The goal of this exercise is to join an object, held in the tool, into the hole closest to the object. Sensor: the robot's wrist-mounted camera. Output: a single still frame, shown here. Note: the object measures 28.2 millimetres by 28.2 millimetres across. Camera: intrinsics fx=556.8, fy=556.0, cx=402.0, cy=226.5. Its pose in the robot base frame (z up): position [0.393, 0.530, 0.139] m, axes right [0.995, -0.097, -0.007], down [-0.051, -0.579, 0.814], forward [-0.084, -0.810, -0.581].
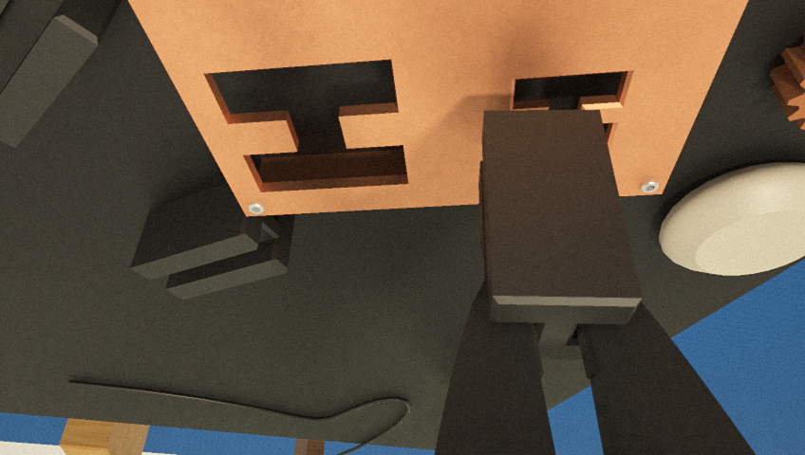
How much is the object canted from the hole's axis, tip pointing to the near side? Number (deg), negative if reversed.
-1
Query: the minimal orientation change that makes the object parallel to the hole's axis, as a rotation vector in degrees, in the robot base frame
[1, 3, 0]
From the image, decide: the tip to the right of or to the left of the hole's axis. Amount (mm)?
left, 9 mm
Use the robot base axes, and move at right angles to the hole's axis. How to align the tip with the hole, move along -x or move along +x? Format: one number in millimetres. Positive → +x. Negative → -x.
10
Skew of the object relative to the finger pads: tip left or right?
right
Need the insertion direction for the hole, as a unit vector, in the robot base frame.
[0.00, 0.00, -1.00]
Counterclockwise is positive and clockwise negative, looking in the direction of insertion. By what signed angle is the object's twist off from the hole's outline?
-2°
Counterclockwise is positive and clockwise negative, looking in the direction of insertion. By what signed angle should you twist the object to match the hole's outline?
+2°
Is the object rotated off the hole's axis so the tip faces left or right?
right
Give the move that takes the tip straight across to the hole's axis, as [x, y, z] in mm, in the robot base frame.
[9.9, -0.9, 0.0]
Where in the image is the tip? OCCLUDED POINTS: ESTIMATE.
[533, 146]
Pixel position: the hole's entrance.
[564, 118]
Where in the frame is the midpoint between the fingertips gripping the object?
[544, 268]
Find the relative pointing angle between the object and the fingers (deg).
4 degrees
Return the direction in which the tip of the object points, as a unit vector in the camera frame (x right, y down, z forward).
[0.05, -0.81, 0.59]
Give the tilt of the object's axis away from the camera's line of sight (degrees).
46 degrees
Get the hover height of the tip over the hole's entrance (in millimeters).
11 mm
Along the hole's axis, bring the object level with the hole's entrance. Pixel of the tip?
[528, 118]
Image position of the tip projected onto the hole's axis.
[570, 146]
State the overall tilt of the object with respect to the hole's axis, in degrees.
3 degrees
